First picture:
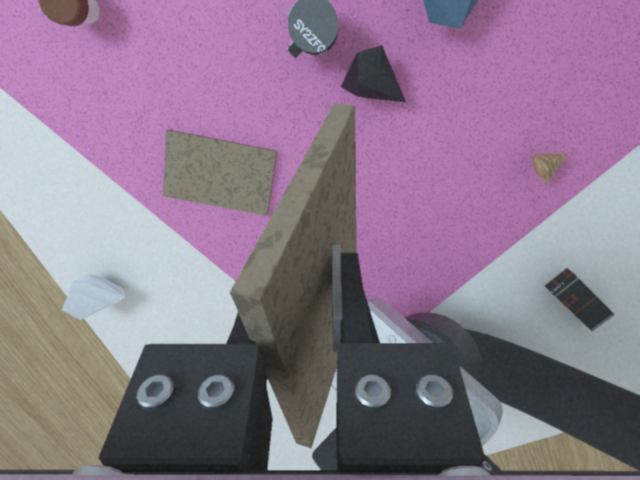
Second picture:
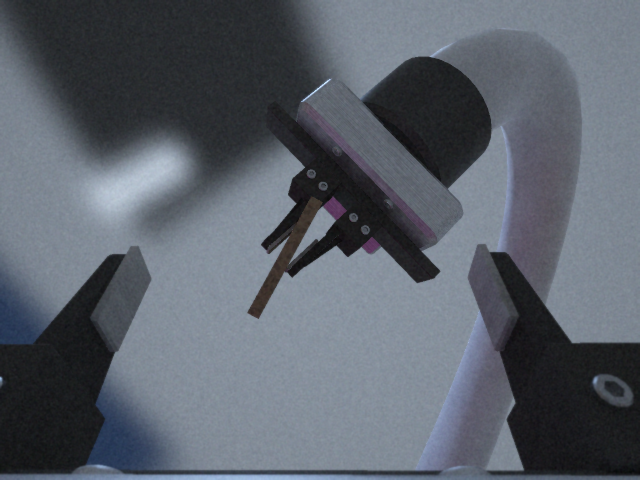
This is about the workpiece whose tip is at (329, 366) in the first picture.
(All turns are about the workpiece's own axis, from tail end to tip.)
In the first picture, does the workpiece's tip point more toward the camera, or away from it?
away
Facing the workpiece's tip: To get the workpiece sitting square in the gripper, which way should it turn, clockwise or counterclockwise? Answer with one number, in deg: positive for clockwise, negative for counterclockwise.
+17.9
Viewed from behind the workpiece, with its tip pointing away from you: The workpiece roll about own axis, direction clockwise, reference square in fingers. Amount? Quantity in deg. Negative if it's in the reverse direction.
+17.9
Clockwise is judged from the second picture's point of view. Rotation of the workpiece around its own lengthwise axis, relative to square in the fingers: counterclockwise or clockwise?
counterclockwise
